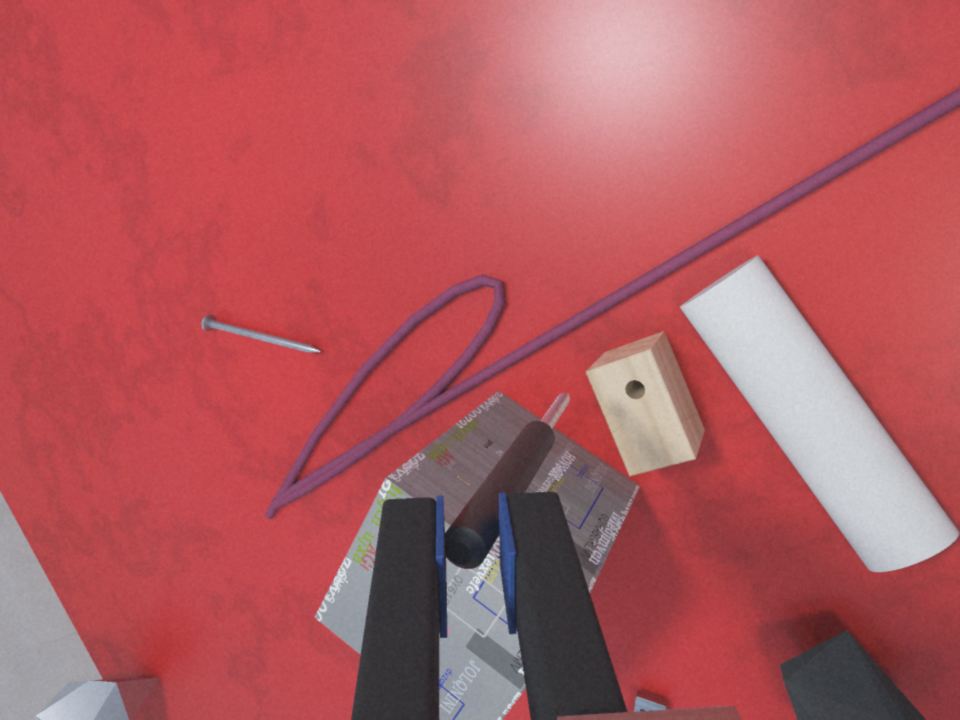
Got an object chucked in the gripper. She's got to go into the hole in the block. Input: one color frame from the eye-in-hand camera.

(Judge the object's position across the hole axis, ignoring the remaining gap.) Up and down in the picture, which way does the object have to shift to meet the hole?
Down
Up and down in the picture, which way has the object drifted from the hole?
Up
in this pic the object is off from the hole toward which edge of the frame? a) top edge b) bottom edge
a
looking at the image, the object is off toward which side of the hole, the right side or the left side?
the left side
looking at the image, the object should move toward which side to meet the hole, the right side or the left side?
the right side
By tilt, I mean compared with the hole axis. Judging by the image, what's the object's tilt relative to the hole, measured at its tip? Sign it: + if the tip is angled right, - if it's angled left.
-4.5°
